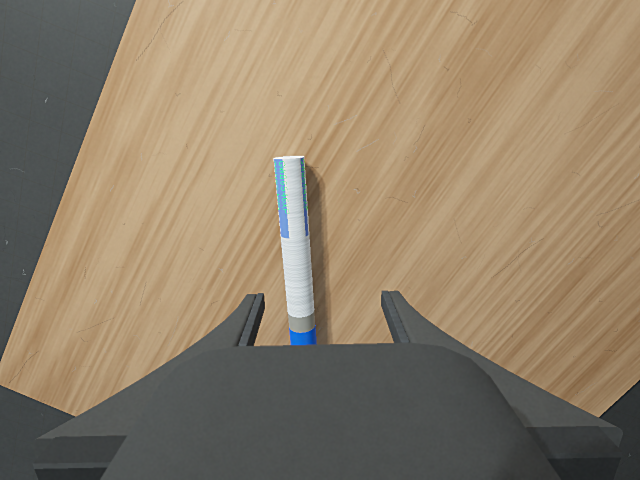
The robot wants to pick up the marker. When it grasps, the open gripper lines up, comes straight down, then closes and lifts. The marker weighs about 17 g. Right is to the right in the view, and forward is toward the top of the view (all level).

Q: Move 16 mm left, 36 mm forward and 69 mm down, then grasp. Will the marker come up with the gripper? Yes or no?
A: No

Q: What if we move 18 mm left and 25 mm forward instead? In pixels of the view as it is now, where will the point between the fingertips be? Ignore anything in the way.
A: (268, 227)

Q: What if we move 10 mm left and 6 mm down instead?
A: (294, 290)

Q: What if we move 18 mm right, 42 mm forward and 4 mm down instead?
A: (378, 174)

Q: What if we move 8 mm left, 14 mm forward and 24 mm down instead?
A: (302, 239)

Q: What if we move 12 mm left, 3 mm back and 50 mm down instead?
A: (297, 255)

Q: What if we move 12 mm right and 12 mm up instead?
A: (360, 317)

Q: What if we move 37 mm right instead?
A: (429, 298)

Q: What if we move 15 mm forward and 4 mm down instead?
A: (322, 255)
